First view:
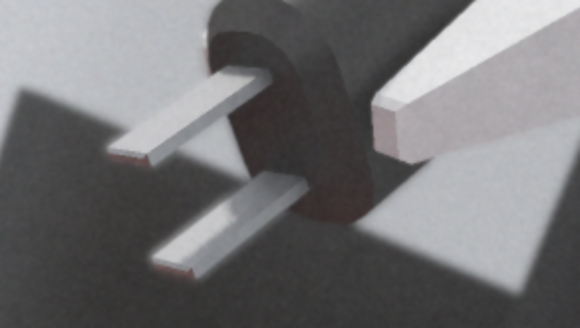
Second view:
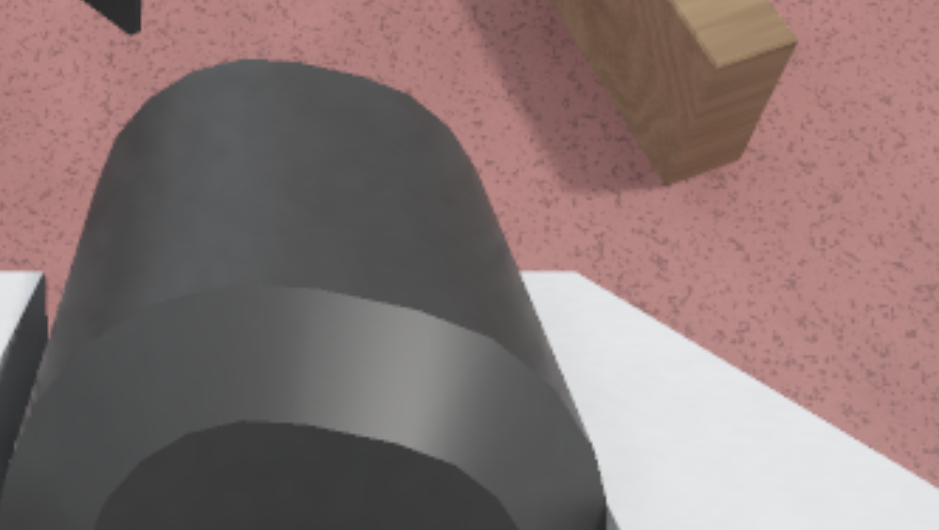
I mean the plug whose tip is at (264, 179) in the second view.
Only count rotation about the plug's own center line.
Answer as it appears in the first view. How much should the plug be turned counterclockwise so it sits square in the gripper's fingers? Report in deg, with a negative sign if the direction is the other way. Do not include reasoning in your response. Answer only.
-13

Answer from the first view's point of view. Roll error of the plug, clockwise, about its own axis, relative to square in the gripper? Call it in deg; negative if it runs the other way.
-13

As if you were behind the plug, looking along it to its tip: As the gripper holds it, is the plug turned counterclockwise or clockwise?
clockwise

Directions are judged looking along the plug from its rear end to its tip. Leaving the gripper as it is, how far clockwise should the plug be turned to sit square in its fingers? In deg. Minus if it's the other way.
-13
